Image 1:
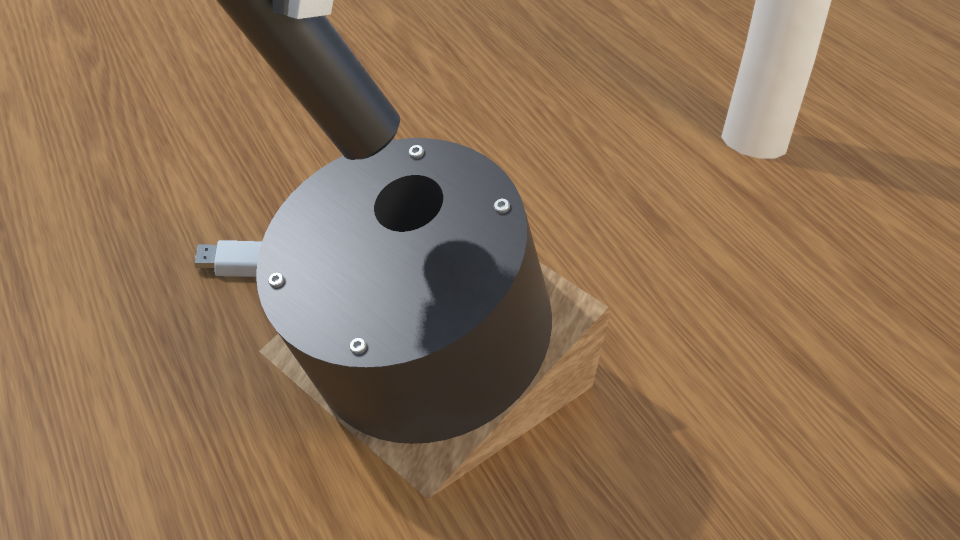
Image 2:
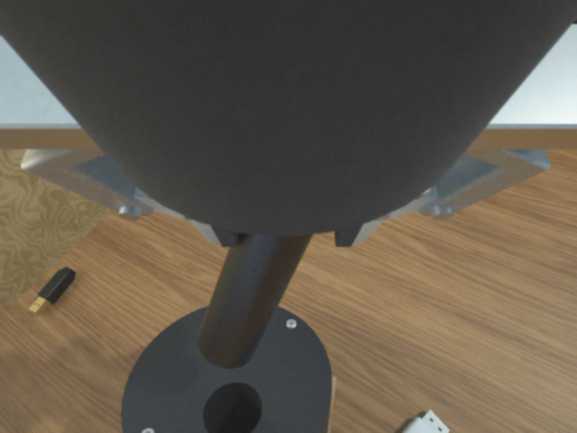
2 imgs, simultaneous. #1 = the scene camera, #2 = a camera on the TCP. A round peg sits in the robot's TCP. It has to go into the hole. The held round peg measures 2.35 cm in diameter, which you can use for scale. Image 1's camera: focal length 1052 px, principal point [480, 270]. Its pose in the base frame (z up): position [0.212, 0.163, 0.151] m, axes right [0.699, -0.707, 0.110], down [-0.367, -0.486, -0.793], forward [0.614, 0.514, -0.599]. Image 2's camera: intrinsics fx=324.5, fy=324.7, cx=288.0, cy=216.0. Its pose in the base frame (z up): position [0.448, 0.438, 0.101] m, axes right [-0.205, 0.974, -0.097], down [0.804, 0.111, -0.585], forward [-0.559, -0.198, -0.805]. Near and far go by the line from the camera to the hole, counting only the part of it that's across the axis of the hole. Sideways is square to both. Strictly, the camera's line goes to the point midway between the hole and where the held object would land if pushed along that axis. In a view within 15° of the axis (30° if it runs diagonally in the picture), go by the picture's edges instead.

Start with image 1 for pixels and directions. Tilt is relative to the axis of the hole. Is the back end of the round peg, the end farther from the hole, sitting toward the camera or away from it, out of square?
Away from it
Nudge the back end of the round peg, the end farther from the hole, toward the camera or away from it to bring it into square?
Toward the camera
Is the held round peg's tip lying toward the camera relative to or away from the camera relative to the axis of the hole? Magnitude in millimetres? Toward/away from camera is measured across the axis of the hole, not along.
2.0 mm toward
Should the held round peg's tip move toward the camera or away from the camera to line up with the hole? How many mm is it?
2.0 mm away
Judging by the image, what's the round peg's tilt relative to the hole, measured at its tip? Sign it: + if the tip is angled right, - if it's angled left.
13°
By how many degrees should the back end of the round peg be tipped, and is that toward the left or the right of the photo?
13°, toward the right.
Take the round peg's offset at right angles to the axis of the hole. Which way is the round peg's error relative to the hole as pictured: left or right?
Left
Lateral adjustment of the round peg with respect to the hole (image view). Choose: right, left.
Right
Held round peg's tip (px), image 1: [374, 138]
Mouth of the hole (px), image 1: [408, 202]
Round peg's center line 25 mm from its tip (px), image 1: [331, 84]
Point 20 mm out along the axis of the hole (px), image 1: [394, 168]
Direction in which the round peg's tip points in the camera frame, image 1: [0.49, 0.63, 0.60]
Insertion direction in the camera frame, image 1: [0.20, 0.56, 0.80]
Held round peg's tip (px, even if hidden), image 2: [225, 344]
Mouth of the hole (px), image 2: [232, 409]
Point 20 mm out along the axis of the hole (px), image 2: [228, 382]
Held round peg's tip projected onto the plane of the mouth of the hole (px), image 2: [233, 403]
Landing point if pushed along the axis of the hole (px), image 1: [404, 209]
